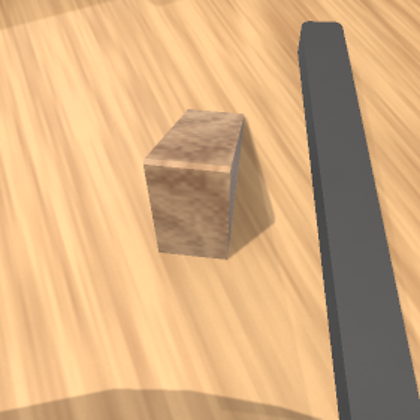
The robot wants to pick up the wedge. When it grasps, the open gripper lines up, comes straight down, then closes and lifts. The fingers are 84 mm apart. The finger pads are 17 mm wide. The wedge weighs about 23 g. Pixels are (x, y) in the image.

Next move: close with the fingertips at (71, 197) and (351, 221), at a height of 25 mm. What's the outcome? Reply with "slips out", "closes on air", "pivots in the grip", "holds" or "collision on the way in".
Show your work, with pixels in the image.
Way in: clear.
The fingers overlap it by 24 mm from their tips.
Width at the pads: 22 mm
Once gripped, the pads press on it head-on.
Weight: about 23 g
Center of mass: (201, 172), 19 mm horizontally from the middle of where it's gripped
The pads can hold that.
Answer: holds
